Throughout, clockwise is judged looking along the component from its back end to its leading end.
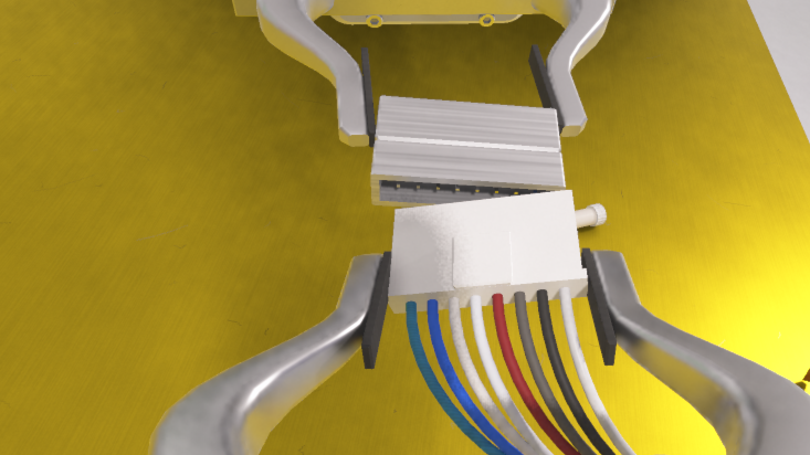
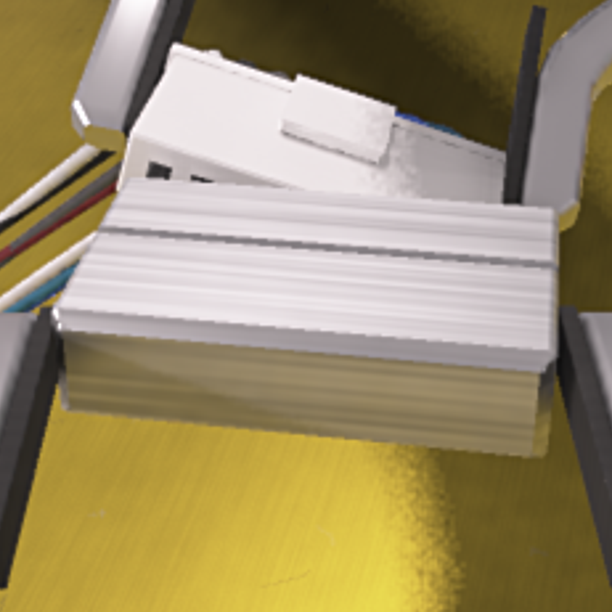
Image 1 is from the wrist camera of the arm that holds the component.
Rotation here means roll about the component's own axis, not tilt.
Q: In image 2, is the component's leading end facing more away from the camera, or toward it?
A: Toward

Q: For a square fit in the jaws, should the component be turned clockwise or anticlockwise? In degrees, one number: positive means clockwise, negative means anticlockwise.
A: 8
